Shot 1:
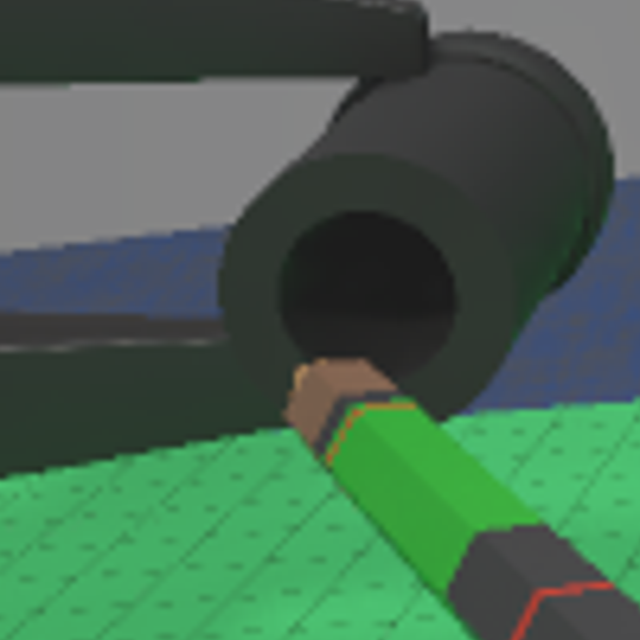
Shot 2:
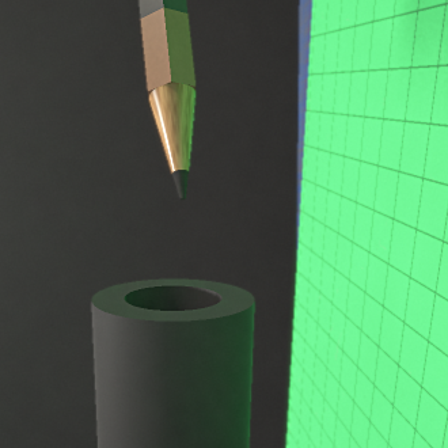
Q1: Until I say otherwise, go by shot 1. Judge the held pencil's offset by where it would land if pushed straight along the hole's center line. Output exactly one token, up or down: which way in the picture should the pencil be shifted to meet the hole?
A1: up
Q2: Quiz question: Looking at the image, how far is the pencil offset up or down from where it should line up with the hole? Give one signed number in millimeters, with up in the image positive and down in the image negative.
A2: -1.4 mm
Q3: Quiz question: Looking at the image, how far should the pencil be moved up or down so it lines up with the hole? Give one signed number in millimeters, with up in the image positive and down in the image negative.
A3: +1.4 mm
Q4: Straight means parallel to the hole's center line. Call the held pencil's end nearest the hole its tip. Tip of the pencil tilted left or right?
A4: Left
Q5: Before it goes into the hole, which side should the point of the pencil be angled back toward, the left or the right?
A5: It should be angled back toward the right.
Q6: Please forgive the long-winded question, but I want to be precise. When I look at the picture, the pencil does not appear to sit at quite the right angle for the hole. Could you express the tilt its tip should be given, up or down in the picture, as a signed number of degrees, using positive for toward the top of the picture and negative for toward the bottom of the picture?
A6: +5°
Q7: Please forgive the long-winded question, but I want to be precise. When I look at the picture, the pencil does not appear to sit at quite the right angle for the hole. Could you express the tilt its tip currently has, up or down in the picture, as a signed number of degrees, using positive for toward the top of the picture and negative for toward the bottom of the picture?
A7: -5°
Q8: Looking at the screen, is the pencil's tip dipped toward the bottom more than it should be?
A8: Yes
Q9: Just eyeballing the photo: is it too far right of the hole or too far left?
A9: It's too far left.
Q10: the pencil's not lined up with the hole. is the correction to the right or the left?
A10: to the right
